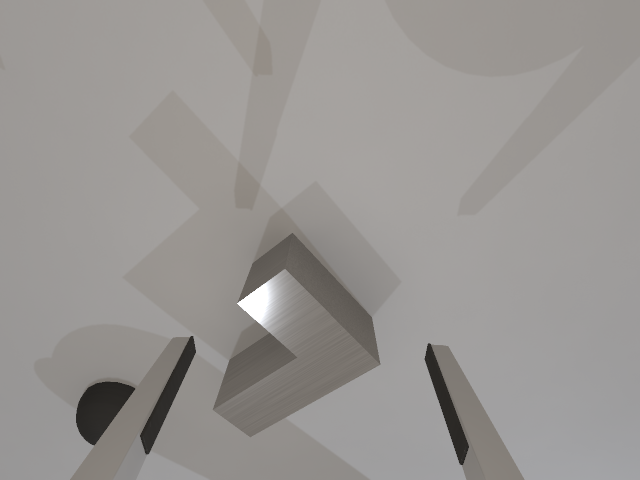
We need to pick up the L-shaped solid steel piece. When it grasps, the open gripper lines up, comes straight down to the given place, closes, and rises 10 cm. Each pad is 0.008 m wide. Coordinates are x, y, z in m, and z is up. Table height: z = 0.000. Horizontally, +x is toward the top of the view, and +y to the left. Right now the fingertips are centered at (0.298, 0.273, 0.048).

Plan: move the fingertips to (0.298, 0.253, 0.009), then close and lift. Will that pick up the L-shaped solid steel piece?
No.

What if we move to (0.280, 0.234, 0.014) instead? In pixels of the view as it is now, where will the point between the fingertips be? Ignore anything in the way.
(399, 325)

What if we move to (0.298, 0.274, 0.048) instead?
(309, 347)
